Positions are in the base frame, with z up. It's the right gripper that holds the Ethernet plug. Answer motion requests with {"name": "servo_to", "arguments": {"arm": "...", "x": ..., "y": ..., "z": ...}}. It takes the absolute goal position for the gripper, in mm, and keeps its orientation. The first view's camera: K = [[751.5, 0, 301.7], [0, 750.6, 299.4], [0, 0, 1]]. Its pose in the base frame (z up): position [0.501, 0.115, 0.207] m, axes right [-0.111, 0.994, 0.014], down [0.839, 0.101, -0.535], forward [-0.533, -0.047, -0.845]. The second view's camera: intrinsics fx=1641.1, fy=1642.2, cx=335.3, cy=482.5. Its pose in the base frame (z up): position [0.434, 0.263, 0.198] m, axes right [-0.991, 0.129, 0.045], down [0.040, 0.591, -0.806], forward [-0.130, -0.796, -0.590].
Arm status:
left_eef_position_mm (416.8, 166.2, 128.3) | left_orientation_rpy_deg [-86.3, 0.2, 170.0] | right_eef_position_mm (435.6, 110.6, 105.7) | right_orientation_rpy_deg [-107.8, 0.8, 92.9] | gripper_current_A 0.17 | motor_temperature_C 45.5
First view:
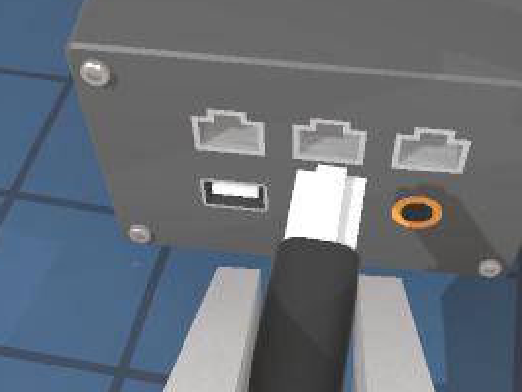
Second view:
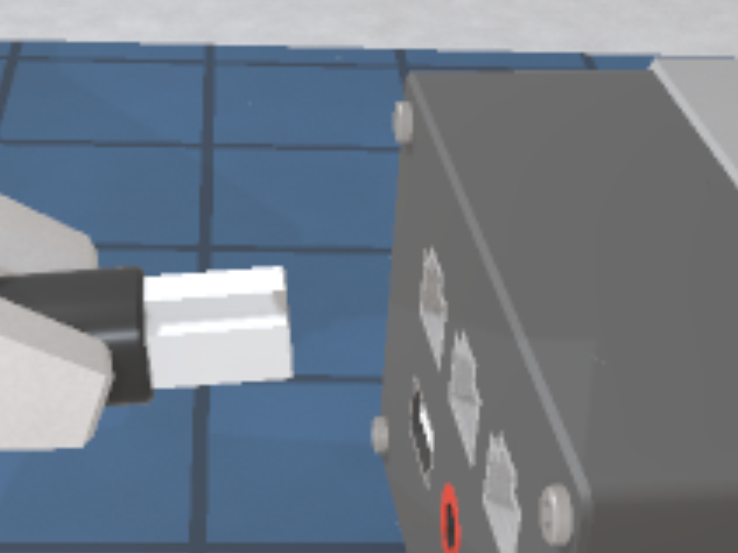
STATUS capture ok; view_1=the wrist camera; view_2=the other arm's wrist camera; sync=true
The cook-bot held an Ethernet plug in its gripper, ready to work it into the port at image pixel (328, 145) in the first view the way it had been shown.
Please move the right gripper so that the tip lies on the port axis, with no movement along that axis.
{"name": "servo_to", "arguments": {"arm": "right", "x": 435.6, "y": 108.8, "z": 93.8}}
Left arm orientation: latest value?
[-86.3, 0.2, 170.0]
